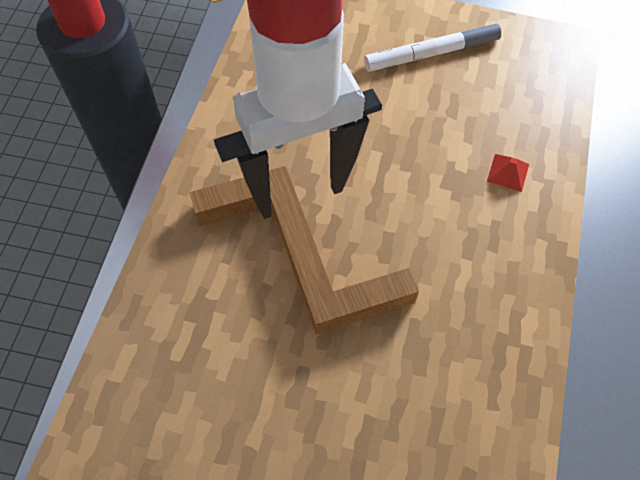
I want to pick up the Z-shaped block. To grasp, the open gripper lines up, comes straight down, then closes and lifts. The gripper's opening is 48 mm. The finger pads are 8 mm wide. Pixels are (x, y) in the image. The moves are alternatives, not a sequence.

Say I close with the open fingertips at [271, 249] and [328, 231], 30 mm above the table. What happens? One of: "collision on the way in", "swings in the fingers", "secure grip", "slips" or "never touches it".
never touches it

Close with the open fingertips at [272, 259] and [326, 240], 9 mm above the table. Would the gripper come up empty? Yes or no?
No

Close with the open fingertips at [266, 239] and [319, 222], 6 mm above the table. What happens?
It's held firmly, and lifts cleanly.

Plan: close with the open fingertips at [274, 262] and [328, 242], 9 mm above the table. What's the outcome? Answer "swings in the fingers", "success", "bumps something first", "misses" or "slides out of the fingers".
success

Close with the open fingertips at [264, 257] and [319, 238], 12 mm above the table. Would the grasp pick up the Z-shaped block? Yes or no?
Yes

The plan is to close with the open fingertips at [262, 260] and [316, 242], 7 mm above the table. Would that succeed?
Yes.

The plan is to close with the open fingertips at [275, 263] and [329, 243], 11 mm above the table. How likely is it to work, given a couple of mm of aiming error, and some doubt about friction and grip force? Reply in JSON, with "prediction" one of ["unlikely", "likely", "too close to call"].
{"prediction": "likely"}
